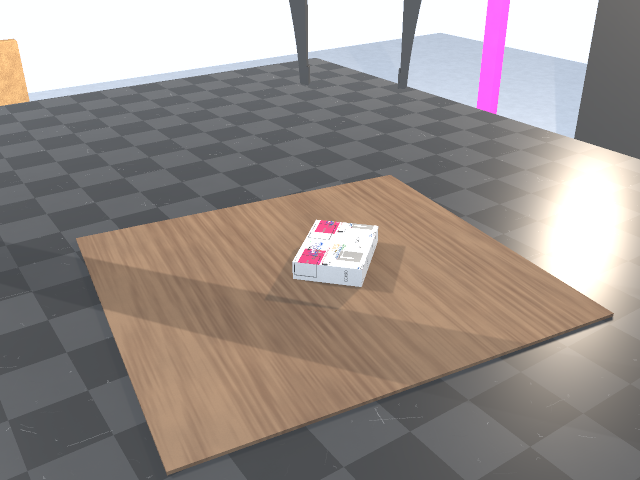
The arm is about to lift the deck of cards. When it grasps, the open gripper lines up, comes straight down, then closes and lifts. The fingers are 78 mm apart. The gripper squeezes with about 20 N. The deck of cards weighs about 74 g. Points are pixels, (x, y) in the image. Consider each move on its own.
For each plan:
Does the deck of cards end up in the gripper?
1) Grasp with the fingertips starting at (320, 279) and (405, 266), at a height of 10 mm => No.
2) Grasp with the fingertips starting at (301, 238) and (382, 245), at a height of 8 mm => Yes.
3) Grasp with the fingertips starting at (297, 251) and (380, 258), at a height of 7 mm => Yes.
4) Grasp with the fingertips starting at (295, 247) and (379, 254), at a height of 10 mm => Yes.
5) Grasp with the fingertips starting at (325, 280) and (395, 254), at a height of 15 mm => No.
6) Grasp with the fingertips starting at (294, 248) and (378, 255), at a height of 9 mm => Yes.
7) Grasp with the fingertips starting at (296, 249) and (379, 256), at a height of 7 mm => Yes.
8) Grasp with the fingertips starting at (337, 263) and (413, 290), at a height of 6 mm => No.
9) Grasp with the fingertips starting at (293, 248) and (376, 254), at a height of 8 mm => Yes.
